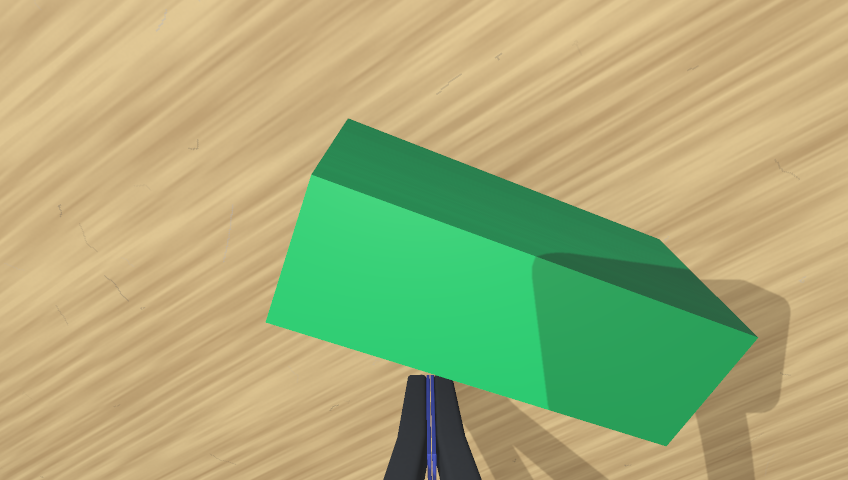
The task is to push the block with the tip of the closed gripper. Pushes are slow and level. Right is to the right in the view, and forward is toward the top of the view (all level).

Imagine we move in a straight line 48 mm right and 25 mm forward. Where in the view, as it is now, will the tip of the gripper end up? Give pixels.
(618, 314)

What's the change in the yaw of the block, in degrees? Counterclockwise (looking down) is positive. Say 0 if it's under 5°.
21
